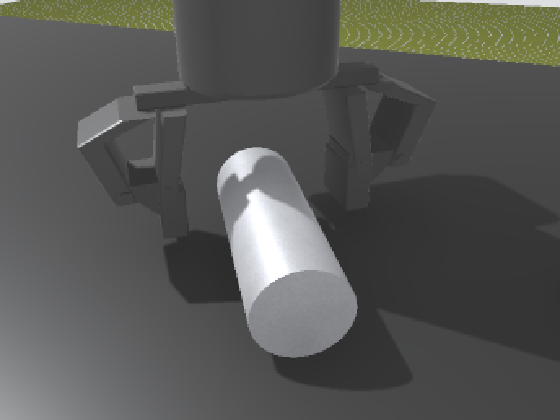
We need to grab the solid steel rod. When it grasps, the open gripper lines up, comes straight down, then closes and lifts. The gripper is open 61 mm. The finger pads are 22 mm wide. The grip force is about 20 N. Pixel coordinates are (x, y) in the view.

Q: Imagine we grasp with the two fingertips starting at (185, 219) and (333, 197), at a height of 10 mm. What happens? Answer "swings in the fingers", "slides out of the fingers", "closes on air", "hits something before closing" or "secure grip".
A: secure grip
